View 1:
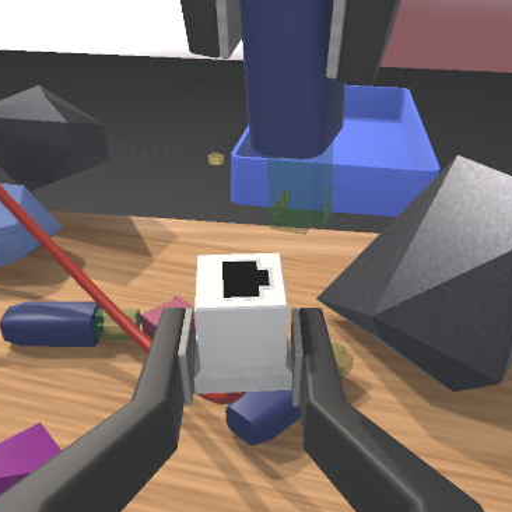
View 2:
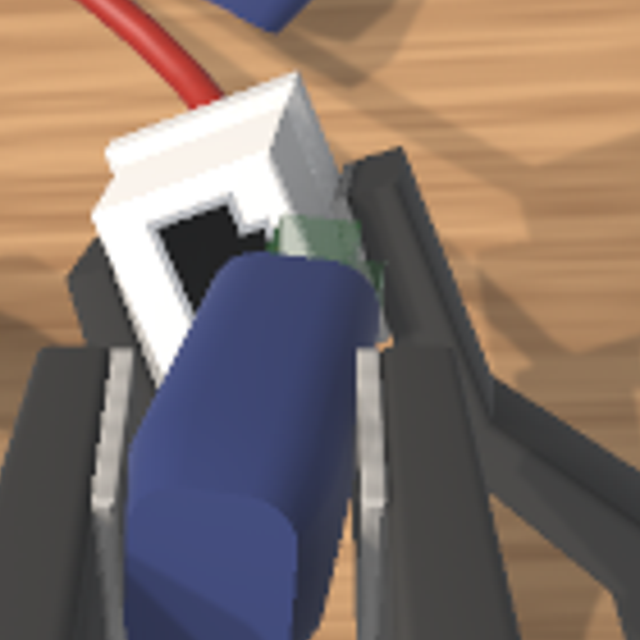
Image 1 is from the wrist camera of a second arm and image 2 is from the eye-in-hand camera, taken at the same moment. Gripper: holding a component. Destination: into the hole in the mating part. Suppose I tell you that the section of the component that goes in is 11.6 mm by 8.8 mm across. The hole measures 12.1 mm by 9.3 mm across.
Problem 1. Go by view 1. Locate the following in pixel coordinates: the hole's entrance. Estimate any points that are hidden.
(240, 278)
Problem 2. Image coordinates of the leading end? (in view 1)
(298, 216)
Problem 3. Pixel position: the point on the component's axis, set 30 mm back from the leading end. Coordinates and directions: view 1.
(296, 39)
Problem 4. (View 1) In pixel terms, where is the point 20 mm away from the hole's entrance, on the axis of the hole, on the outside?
(237, 187)
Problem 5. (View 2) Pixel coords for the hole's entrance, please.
(217, 274)
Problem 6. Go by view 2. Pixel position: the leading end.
(317, 282)
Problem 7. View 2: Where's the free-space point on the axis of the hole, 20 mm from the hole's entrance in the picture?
(186, 359)
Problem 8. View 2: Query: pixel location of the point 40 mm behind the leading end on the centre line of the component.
(234, 517)
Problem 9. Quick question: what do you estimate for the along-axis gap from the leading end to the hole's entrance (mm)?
13.5 mm
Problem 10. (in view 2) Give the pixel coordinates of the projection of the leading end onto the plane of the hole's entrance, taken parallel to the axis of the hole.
(328, 230)
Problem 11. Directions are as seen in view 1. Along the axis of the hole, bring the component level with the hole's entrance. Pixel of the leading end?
(295, 275)
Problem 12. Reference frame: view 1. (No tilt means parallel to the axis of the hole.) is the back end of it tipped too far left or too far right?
left
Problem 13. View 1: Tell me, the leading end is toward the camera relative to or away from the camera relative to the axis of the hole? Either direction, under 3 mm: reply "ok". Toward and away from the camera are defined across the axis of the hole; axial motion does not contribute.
ok
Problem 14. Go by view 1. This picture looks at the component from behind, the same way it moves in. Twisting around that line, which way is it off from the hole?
Clockwise.
